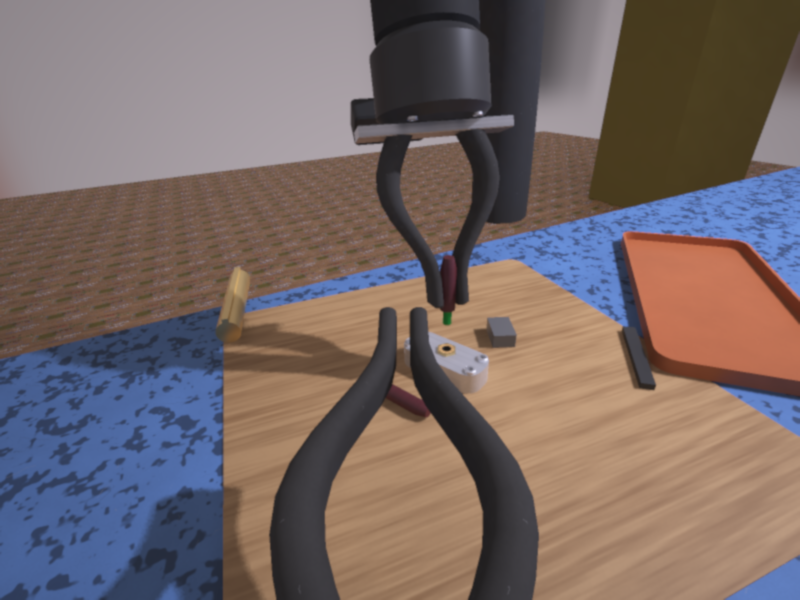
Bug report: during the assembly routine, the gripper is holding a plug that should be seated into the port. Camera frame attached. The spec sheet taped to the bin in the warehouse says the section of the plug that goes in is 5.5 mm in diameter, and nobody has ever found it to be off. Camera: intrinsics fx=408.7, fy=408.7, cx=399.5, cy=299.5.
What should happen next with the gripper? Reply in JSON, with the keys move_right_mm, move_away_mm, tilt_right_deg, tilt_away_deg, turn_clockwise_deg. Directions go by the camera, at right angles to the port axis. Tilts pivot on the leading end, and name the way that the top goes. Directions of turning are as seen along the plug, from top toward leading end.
{"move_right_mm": 0.1, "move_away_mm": 0.2, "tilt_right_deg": 0, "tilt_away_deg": -1, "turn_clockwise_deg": 0}
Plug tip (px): (447, 324)
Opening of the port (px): (446, 348)
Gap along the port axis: 19.0 mm
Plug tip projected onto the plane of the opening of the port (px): (446, 348)
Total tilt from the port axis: 1°
